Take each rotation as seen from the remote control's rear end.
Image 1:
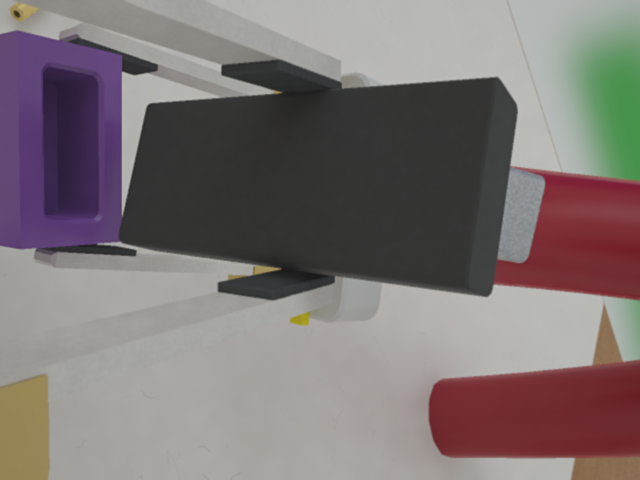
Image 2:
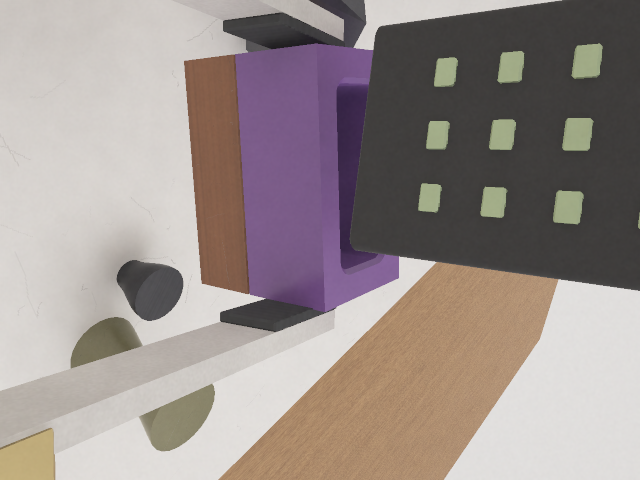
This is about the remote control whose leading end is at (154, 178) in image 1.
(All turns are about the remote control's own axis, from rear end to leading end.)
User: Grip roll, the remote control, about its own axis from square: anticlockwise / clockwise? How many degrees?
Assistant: 15° clockwise
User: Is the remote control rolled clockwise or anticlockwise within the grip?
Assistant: clockwise
